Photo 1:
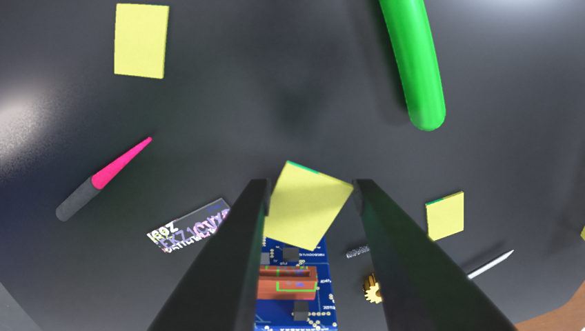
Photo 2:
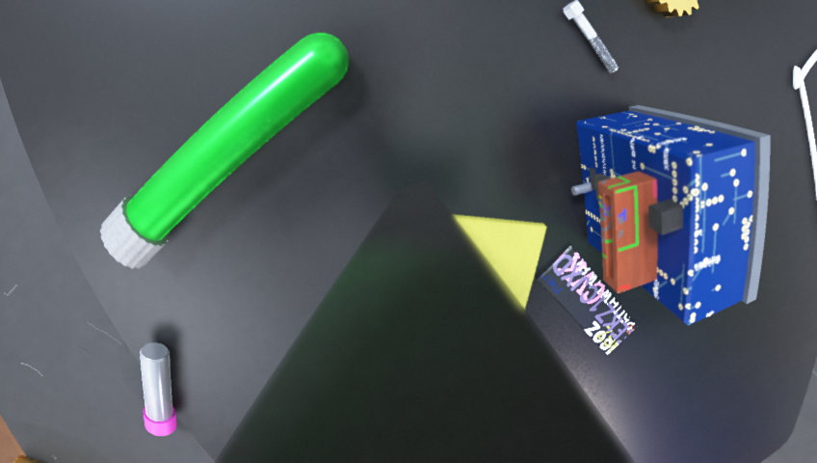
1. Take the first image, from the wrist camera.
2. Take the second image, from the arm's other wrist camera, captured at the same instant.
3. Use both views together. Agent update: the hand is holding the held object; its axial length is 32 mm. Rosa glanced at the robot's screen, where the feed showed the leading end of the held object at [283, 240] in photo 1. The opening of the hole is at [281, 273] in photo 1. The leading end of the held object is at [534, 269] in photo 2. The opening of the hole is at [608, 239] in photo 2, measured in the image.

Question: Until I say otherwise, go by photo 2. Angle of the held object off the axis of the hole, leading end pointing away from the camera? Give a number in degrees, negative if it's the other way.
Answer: 10
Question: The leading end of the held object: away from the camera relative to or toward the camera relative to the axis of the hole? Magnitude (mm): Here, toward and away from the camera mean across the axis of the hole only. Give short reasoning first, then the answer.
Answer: Photo 2: leading end at [534, 269], hole at [608, 239]
Photo 1: leading end at [283, 240], hole at [281, 273]
Let g be the gap along the axis, d the offset away from photo 2's camera, and s the offset downward in photo 2
s ≈ 1.9 mm
In photo 2 it looks 20.3 mm out along the axis: 0.9 g + 0.44 d = 20.3
In photo 1 it looks 0.2 mm across the axis (right is positive): -0.53 d - 0.85 s = 0.2
Solving: g = 24.2 mm, d = -3.4 mm
So: toward, 3.4 mm
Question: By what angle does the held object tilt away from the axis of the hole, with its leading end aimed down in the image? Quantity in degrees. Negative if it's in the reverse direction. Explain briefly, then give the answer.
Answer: Leading end at [534, 269]
10 mm back along its center line: [497, 266]
If it were straight, that would be at [497, 279]
The difference has a component of 12.3 px up in the image
At about 4.02 px/mm, that's 12.3 / 4.02 = 3.1 mm
Its tail end leans asin(3.1 / 10) = 18° that way, so its leading end points down in the image
So: 18
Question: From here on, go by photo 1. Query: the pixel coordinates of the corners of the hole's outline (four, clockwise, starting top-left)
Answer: [253, 269], [309, 270], [310, 276], [252, 275]
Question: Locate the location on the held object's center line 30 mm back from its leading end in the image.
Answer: [318, 179]
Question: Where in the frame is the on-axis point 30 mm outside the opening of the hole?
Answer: [283, 222]
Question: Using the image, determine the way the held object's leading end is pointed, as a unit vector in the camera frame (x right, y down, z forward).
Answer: [-0.40, 0.79, 0.47]
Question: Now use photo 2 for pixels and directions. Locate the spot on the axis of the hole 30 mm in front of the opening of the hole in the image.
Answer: [508, 268]
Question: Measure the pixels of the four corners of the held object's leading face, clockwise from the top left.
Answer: [543, 223], [547, 226], [524, 311], [521, 307]
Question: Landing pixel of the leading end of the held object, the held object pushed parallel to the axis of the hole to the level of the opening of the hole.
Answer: [616, 244]
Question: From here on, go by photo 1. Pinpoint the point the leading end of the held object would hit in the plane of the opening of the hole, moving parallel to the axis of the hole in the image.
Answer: [281, 280]
